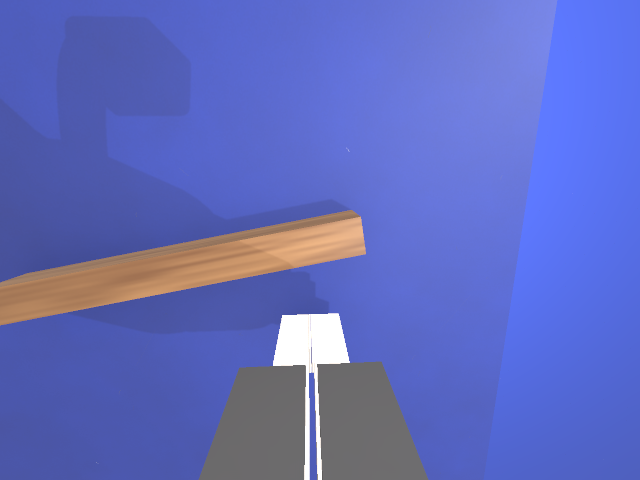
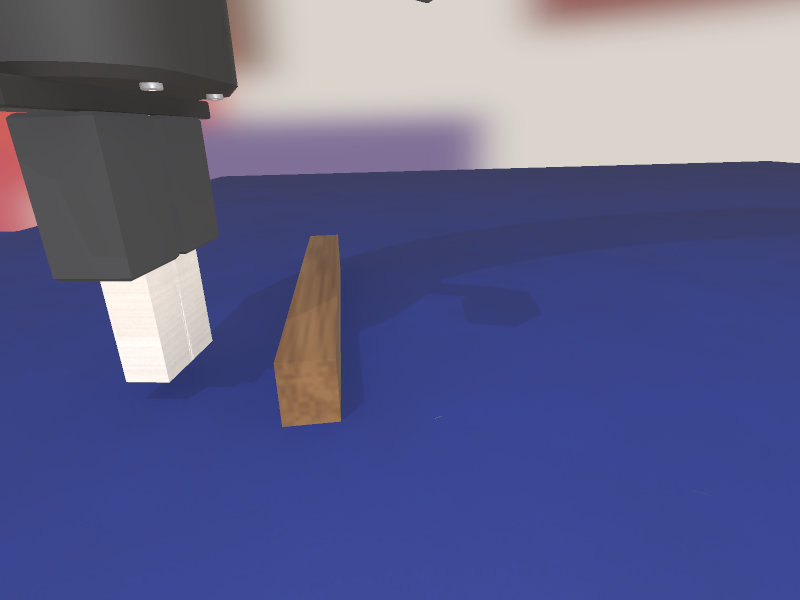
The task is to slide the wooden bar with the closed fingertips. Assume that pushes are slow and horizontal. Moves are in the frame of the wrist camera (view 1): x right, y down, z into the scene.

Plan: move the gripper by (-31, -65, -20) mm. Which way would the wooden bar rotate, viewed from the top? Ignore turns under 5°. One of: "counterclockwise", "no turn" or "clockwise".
counterclockwise
